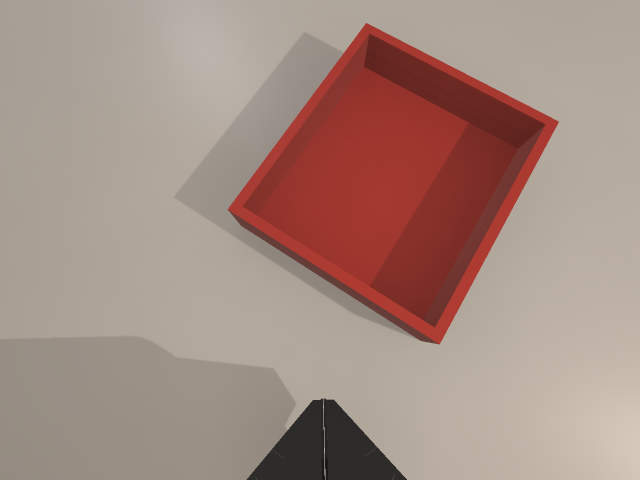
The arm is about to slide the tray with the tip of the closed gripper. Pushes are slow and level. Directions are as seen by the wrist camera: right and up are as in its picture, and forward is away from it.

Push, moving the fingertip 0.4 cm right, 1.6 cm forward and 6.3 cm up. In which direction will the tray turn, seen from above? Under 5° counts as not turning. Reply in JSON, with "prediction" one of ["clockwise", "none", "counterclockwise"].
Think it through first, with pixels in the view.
The push goes from (323, 410) to (334, 229).
In the view, it goes mostly up.
The center of mass is at (390, 180). Projected to the push's height, it's at (393, 173).
The push's line passes left of the center of mass.
Pushing up, left of the center of mass, turns it clockwise.
Answer: {"prediction": "clockwise"}
